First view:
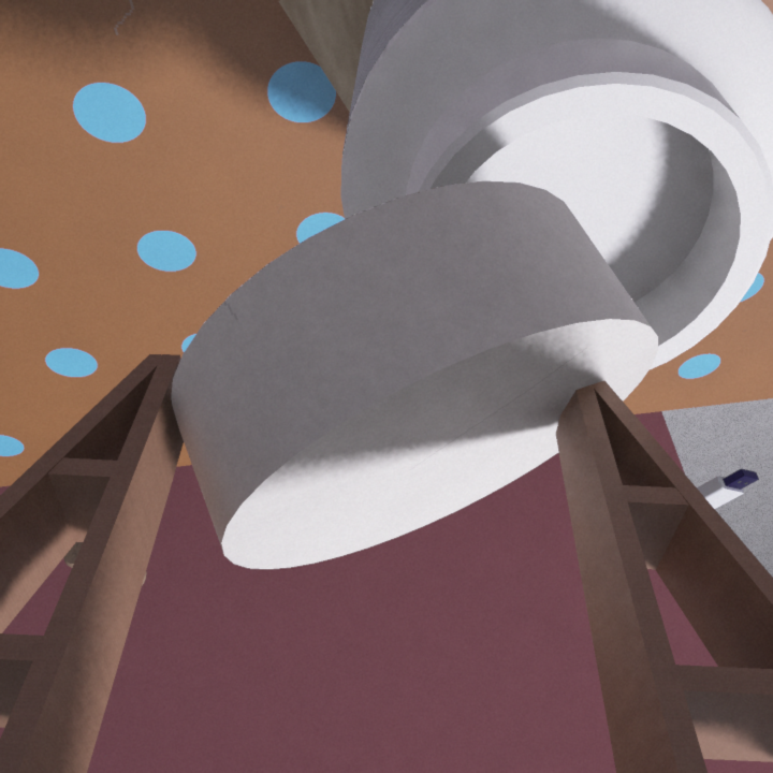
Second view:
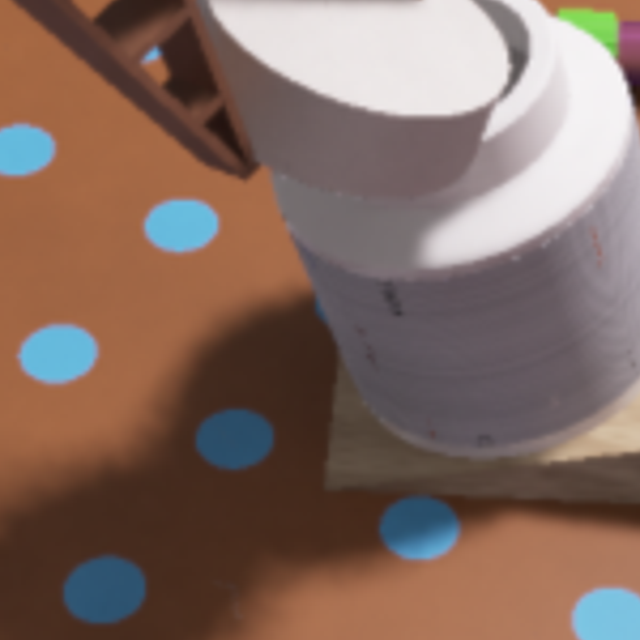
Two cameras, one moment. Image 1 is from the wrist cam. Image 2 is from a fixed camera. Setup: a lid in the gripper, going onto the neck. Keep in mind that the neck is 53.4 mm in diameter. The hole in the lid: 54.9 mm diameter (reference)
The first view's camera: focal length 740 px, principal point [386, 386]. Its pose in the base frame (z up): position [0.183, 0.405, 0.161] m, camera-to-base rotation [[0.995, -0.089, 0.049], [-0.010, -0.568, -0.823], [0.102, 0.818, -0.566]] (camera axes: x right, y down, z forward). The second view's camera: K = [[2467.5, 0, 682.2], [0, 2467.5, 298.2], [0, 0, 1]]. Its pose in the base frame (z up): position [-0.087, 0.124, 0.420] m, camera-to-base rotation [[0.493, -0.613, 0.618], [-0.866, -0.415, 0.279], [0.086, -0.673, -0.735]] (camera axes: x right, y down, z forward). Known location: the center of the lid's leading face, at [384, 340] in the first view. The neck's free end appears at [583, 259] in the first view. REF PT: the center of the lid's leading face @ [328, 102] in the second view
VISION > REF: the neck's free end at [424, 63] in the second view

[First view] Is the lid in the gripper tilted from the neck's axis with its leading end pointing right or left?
Left
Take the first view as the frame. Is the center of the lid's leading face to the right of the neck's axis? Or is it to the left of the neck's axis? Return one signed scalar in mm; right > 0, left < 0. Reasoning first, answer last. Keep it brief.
Leading end at [384, 340], neck at [583, 259]
Gap along the axis ≈ 16.4 mm
Pushed straight on, it lands at [388, 272]
Its miss has a component of 194.9 px left
Scale that way ≈ 6.77 px/mm
Offset = 194.9 / 6.77 = 28.8 mm
Final answer: -28.8
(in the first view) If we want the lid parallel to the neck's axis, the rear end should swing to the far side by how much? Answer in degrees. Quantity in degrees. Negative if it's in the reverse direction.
-27
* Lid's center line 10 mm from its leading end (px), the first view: [416, 401]
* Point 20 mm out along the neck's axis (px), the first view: [608, 345]
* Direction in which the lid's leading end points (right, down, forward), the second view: [-0.37, 0.76, 0.54]
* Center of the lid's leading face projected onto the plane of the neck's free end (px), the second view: [352, 164]
